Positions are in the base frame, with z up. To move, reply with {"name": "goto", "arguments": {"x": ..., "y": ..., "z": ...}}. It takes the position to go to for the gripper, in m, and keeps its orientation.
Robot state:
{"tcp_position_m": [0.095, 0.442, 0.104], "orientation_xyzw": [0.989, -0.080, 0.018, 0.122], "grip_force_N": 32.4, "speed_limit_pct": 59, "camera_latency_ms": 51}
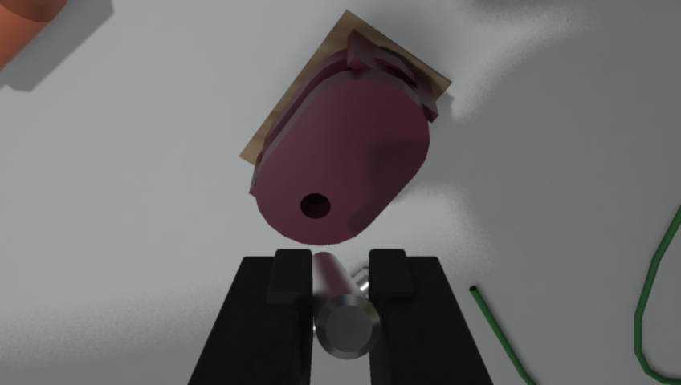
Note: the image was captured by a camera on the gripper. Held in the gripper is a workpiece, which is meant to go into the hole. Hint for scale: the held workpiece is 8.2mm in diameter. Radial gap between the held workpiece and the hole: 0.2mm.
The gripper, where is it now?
[0.095, 0.442, 0.104]
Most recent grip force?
32.4 N
